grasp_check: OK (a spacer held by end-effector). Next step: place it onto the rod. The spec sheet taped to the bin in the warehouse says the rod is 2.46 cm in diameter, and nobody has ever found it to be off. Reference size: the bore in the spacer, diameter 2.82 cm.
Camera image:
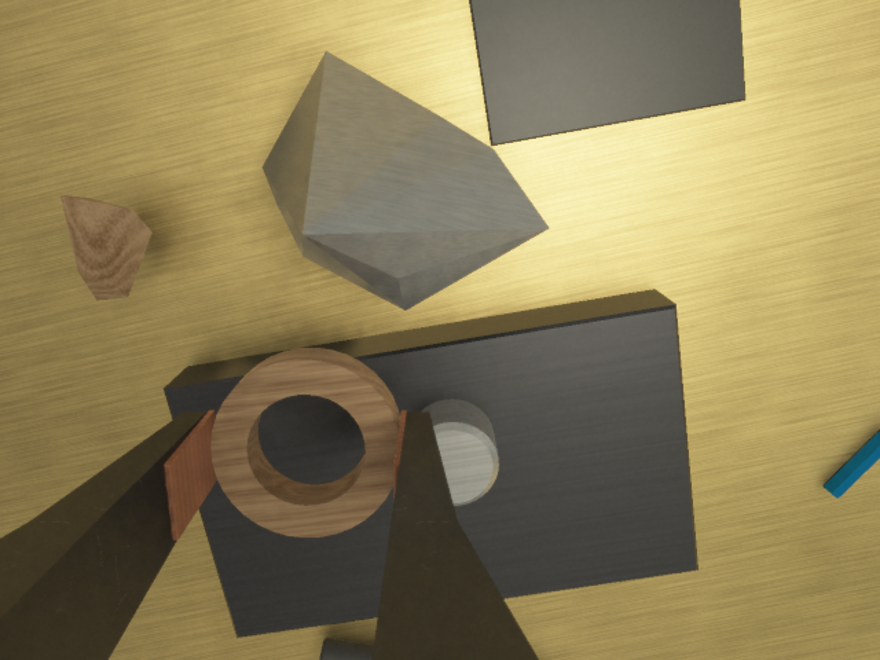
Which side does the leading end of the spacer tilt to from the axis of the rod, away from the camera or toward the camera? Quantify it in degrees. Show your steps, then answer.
Leading end at (313, 433)
10 mm back along its center line: (307, 447)
If it were straight, that would be at (306, 450)
The difference has a component of 2.6 px toward the camera
At about 3.78 px/mm, that's 2.6 / 3.78 = 0.7 mm
Its back end leans asin(0.7 / 10) = 4° that way, so its leading end points away from the camera
=> 4° away
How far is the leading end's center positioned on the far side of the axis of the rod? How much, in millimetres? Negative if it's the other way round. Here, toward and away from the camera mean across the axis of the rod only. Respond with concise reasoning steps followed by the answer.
Leading end at (313, 433), rod at (452, 467)
Gap along the axis ≈ 3.4 mm
Pushed straight on, it lands at (315, 427)
Its miss has a component of 16.8 px toward the camera
Scale that way ≈ 3.5 px/mm
Offset = 16.8 / 3.5 = 4.8 mm
=> -4.8
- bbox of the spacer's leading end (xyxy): [224, 347, 401, 514]
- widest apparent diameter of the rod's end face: 80 px
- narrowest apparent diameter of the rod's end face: 72 px
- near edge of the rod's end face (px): (460, 431)
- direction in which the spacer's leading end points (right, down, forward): [-0.03, -0.21, 0.98]
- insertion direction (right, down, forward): [0.00, -0.27, 0.96]
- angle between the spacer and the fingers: 4°
